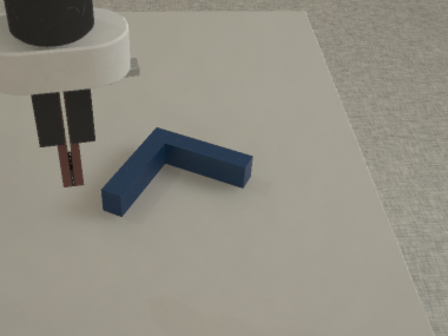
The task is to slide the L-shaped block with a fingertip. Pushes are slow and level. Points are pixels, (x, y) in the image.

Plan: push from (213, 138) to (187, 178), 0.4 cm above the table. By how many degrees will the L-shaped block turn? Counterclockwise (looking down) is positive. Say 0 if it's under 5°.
-24
